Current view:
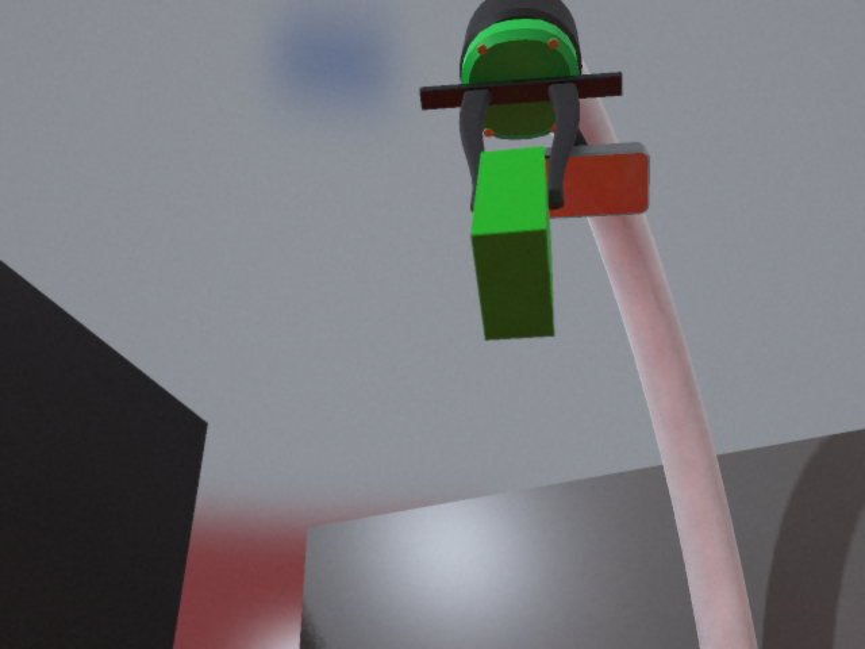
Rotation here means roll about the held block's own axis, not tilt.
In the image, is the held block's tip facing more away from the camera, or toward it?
Toward
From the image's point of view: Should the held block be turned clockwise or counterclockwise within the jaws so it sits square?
Clockwise
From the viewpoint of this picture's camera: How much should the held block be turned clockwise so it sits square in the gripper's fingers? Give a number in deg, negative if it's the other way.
2
